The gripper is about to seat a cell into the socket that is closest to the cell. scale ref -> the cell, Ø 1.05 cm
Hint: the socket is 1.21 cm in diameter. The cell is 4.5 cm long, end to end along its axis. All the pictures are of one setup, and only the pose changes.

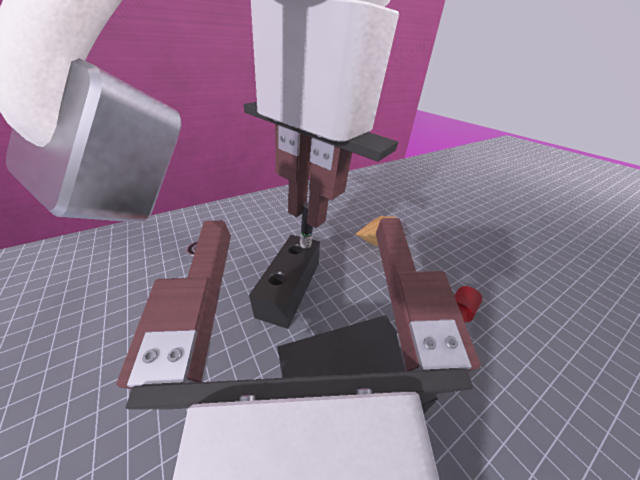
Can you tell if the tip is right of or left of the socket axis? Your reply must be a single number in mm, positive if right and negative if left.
+9.6
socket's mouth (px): (295, 249)
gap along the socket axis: 0.7 mm

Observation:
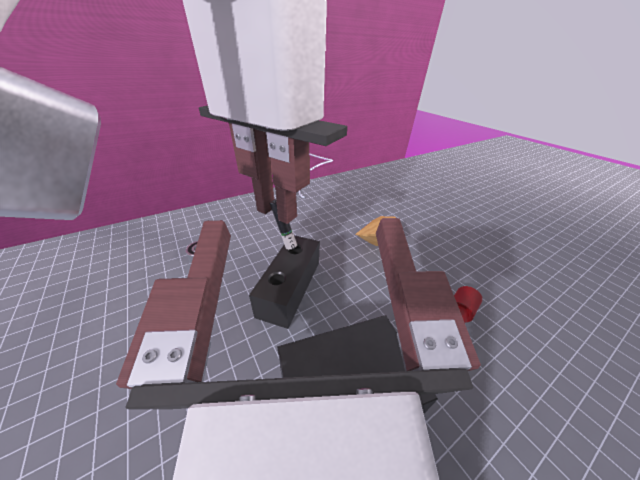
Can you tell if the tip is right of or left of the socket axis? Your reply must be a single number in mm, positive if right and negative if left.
-3.2
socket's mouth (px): (295, 249)
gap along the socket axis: 3.5 mm

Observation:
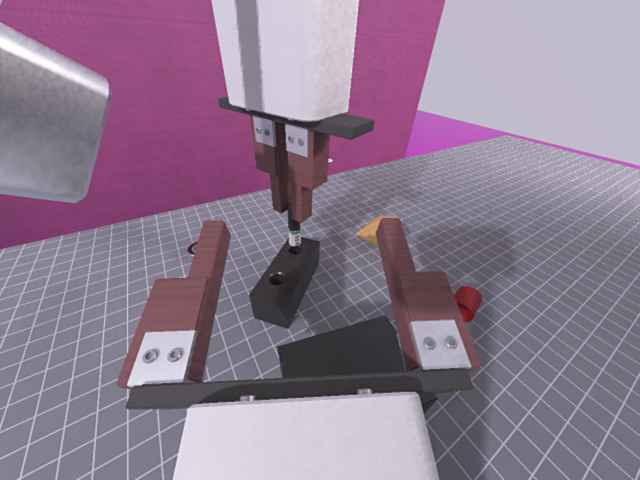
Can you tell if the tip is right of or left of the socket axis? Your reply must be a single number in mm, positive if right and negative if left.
0.0
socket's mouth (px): (295, 249)
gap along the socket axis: 7.4 mm

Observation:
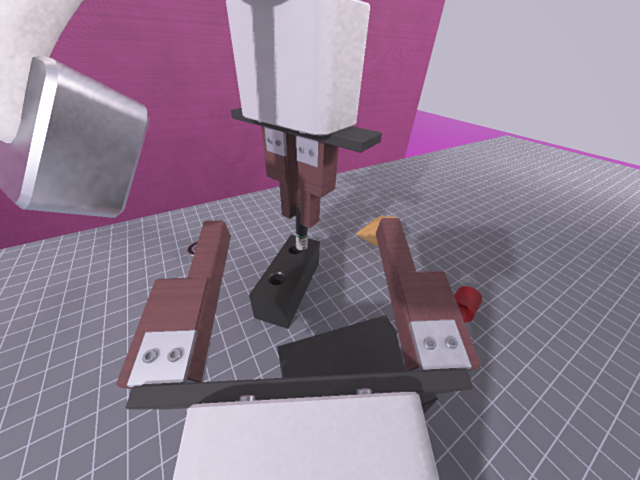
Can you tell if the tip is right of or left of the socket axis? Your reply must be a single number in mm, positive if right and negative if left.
+6.1
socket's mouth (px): (295, 249)
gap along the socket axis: 0.2 mm
